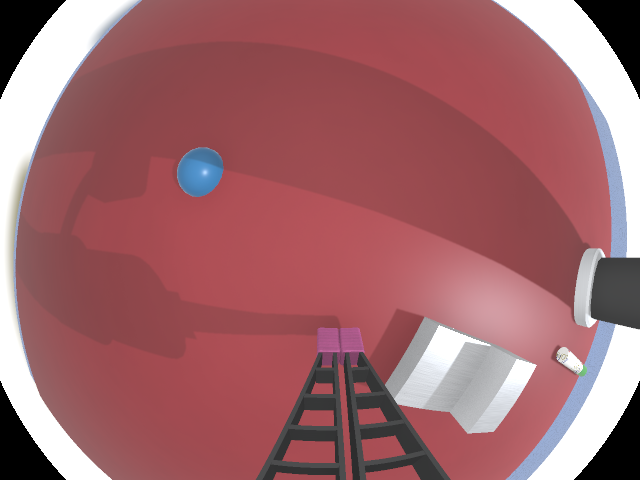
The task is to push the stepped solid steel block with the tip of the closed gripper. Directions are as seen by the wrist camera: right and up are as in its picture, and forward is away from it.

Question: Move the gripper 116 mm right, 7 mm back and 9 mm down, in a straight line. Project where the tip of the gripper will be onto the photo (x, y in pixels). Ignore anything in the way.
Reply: (514, 326)

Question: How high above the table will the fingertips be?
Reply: 14 mm

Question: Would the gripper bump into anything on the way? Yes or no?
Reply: Yes

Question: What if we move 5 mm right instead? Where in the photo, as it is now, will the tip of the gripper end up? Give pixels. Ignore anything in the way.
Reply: (349, 334)

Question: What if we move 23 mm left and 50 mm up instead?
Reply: (289, 232)

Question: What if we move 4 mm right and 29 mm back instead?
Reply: (355, 366)
